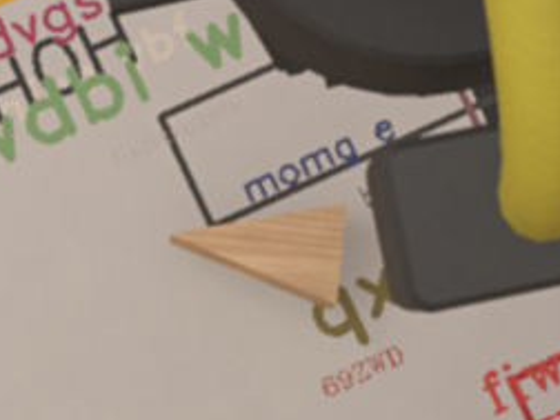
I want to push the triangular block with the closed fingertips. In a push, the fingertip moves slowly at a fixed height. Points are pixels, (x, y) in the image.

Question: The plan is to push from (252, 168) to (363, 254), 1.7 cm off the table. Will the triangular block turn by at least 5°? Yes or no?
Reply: Yes
